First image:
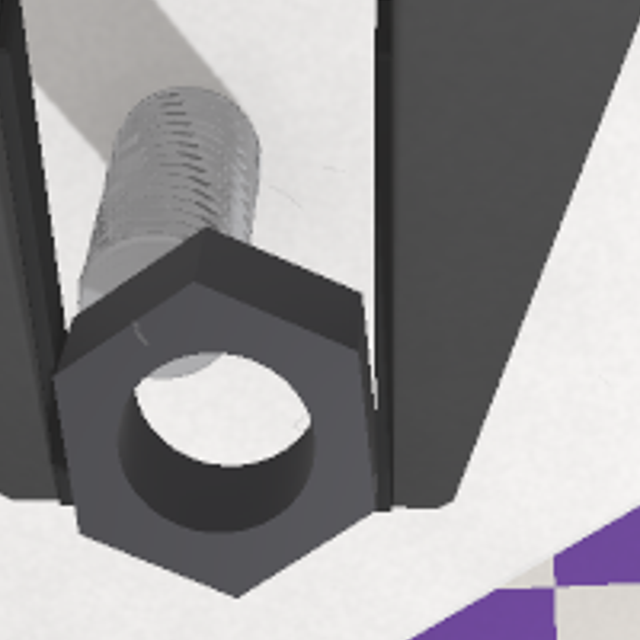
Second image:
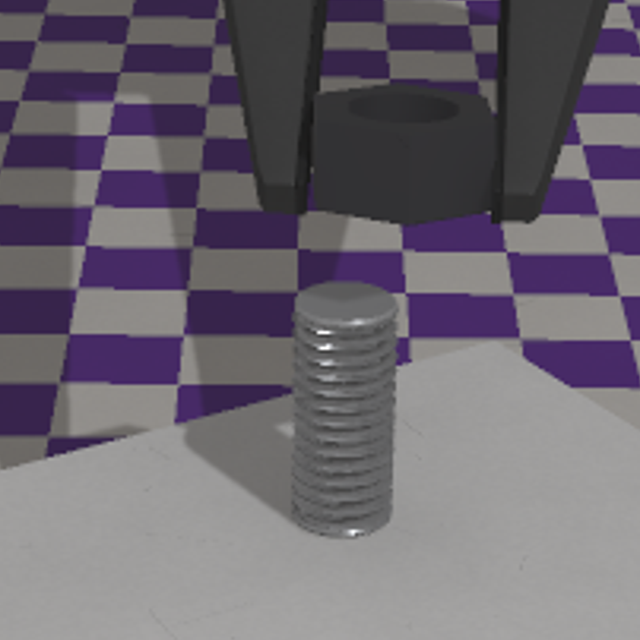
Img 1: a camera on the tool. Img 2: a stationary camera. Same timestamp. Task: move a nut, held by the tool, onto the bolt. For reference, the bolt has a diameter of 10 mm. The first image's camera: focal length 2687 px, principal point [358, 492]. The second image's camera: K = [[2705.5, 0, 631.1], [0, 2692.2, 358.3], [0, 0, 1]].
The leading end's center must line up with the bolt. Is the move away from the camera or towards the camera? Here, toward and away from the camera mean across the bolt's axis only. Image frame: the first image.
away
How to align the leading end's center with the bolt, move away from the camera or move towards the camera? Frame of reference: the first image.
away
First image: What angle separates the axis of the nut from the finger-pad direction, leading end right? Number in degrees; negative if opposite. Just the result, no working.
0
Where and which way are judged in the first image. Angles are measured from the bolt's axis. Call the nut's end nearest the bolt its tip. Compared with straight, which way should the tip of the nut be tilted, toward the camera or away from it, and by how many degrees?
Toward the camera, 5°
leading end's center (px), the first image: [227, 380]
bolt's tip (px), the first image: [158, 309]
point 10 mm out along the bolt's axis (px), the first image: [142, 391]
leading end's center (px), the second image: [401, 197]
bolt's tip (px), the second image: [345, 300]
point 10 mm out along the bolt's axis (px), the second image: [347, 201]
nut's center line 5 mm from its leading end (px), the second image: [402, 145]
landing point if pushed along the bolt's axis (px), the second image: [398, 298]
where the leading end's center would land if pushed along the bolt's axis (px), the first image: [239, 296]
